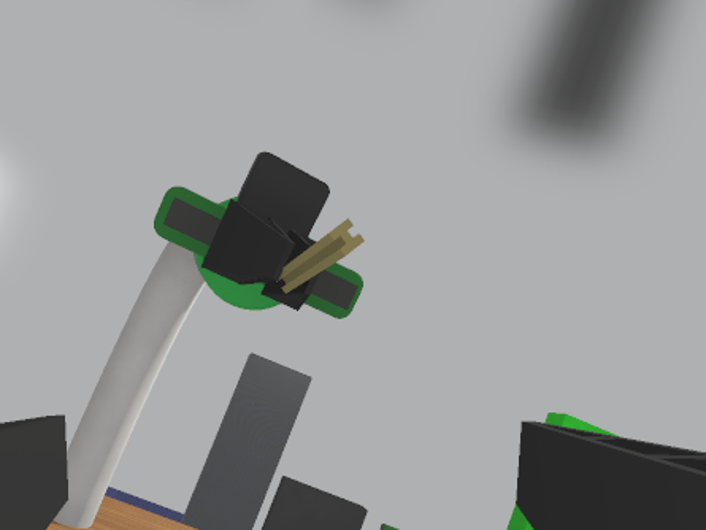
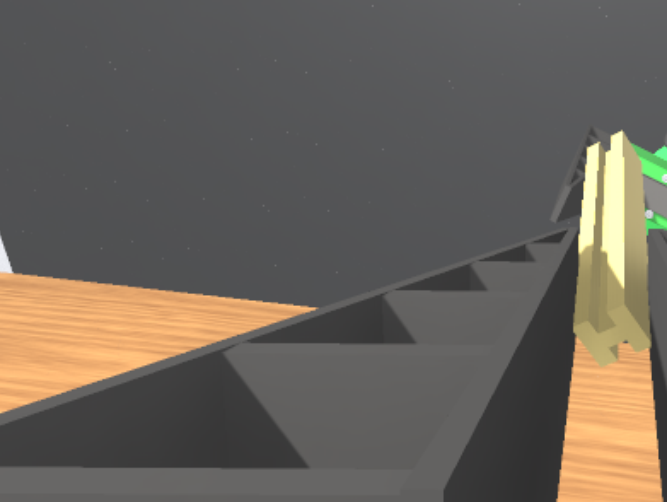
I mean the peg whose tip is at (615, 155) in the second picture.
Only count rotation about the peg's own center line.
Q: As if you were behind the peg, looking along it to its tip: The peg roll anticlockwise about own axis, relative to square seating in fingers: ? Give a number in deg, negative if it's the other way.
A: 30
